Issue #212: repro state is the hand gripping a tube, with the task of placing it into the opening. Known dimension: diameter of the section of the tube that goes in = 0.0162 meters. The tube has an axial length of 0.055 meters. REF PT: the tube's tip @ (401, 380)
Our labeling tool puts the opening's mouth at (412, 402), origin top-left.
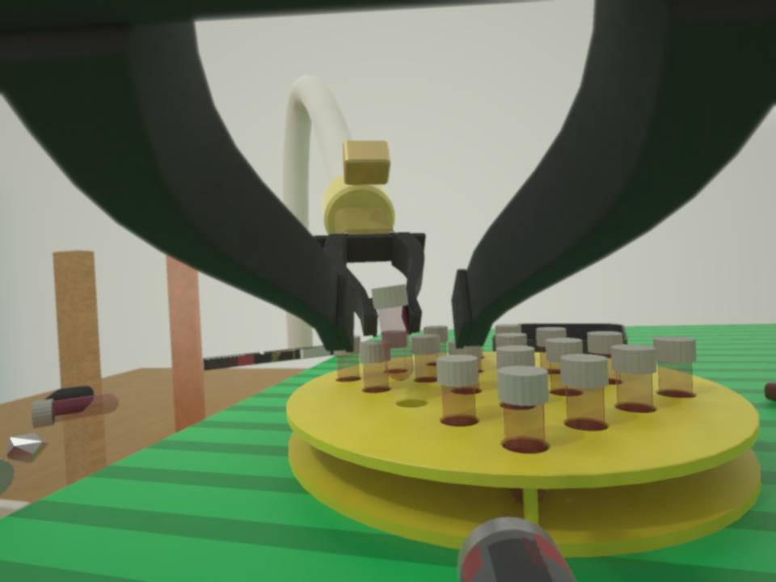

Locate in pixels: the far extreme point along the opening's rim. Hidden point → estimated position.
(411, 398)
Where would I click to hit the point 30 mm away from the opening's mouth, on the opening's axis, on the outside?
(409, 350)
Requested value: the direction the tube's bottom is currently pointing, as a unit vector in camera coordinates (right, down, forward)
[0.14, 0.99, 0.03]
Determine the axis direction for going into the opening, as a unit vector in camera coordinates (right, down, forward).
[0.05, 1.00, 0.02]
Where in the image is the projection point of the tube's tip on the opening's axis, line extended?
(411, 381)
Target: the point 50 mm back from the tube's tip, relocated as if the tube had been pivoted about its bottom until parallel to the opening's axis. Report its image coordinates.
(397, 294)
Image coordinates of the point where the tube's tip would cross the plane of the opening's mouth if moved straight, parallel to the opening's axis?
(402, 401)
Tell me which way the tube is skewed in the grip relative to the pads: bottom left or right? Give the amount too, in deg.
right, 5.5°
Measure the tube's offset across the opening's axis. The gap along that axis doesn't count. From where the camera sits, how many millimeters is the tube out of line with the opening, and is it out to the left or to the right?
5.7 mm, to the left
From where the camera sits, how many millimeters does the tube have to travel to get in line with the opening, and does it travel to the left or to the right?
5.7 mm, to the right
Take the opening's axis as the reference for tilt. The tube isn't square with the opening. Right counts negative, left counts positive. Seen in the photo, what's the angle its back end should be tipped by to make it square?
-5.4°
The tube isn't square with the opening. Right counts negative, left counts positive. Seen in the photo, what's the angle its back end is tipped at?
5.4°
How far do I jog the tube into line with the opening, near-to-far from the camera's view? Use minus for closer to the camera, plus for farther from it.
-3.7 mm
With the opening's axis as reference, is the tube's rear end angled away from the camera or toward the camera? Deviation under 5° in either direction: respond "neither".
neither
